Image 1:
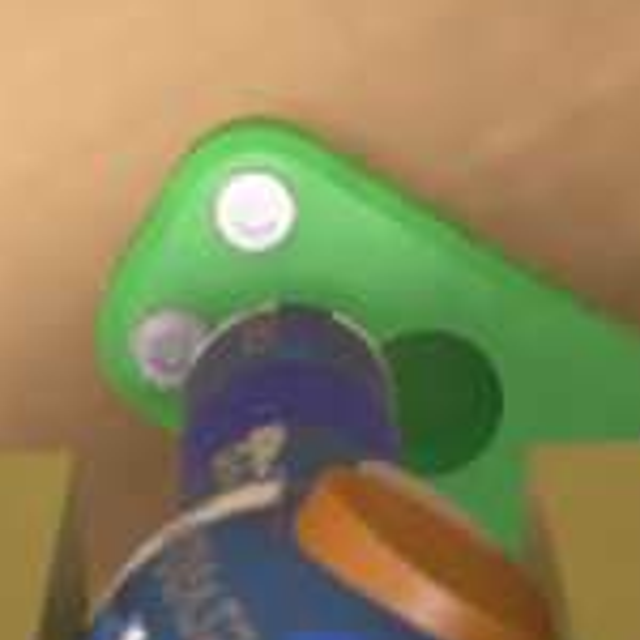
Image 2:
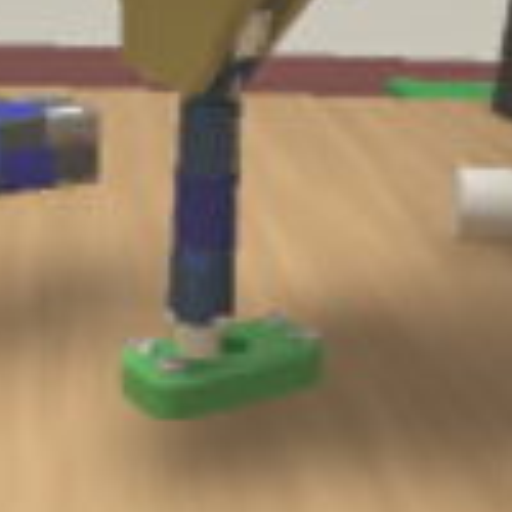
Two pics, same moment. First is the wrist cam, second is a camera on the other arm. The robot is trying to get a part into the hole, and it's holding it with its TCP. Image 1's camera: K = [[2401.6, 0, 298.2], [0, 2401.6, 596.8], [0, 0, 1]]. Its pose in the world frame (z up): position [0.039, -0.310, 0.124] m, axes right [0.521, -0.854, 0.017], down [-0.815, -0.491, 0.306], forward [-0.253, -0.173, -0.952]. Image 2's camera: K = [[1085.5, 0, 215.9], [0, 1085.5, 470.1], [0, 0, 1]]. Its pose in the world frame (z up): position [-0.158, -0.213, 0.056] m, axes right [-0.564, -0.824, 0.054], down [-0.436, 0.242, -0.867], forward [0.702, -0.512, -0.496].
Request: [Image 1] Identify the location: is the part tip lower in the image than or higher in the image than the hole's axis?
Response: Higher

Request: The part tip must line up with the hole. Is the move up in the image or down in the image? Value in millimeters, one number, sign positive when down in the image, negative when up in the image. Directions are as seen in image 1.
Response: 2.0

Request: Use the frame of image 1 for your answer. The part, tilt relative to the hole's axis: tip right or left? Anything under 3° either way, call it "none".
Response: none
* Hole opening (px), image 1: (427,404)
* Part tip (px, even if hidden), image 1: (286,381)
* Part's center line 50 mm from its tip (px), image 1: (299,617)
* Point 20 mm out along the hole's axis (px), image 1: (450,481)
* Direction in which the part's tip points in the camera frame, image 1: [-0.02, -0.31, 0.95]
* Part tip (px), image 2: (198,350)
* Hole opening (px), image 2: (226,344)
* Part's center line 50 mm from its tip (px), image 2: (211,95)
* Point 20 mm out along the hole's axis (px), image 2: (231,253)
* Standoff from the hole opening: 1.9 mm
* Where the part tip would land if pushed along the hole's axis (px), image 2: (198,358)
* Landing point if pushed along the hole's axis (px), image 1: (286,375)

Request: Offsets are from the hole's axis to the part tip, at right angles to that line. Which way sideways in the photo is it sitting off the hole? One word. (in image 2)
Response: left

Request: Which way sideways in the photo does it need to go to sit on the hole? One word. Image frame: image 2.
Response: right
